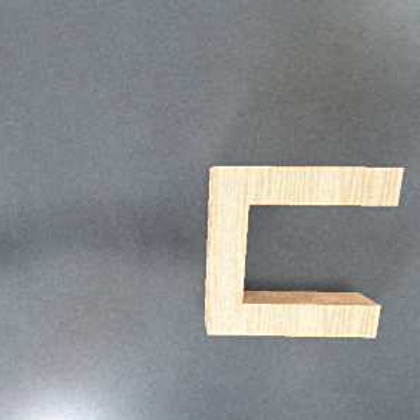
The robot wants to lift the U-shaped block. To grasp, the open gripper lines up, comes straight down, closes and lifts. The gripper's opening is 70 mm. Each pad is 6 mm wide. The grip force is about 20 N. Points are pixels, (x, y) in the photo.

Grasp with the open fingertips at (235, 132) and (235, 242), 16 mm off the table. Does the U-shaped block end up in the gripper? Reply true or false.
false
